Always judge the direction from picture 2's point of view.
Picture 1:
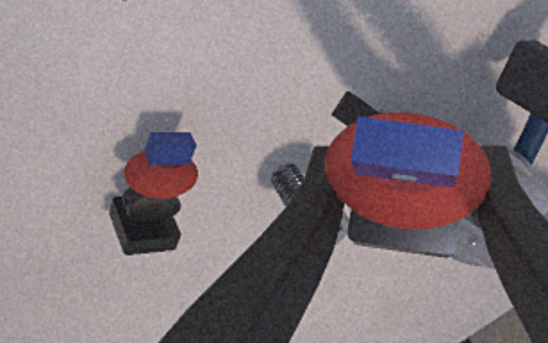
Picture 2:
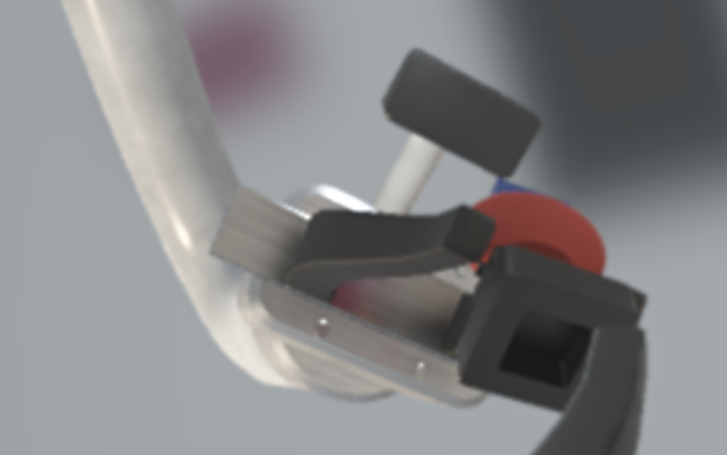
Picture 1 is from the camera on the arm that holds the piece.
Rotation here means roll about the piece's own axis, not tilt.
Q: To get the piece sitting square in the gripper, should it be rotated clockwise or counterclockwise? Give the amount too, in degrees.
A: clockwise, 8 deg
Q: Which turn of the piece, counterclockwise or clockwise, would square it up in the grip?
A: clockwise
